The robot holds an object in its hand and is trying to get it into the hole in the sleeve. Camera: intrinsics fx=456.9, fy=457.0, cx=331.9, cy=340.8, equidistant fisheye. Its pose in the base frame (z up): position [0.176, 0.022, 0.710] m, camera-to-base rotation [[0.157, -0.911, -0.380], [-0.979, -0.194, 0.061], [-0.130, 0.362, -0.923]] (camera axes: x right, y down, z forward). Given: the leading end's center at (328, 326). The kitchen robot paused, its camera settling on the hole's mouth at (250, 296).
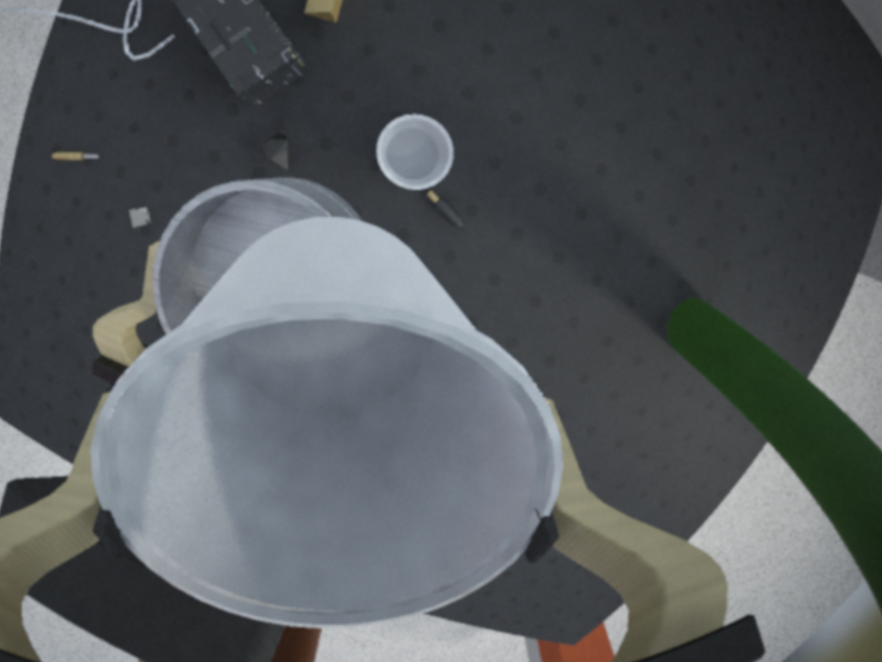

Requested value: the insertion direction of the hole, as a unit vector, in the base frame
[0.00, -0.04, -1.00]
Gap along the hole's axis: 13.7 mm

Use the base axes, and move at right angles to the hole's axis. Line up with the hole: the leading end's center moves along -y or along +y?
+y
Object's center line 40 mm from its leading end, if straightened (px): (271, 432)

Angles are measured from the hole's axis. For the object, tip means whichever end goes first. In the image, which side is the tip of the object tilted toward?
Left

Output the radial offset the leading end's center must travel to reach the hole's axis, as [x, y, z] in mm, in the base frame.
[-1.8, 21.7, -0.9]
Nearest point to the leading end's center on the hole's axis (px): (228, 313)
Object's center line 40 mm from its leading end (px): (326, 468)

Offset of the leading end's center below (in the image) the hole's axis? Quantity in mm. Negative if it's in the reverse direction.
1.7

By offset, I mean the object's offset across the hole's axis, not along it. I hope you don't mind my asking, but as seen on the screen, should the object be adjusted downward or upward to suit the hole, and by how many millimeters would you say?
Upward, 1.7 mm
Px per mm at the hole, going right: 3.9

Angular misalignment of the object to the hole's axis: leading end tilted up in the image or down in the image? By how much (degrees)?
Up, 8°
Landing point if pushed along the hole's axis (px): (339, 307)
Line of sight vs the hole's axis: 25°
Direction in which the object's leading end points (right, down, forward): [0.00, -0.48, 0.88]

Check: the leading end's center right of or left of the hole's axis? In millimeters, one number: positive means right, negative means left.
21.7

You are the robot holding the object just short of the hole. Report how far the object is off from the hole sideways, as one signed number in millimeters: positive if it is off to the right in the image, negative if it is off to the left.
+21.7 mm
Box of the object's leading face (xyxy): [218, 217, 438, 414]
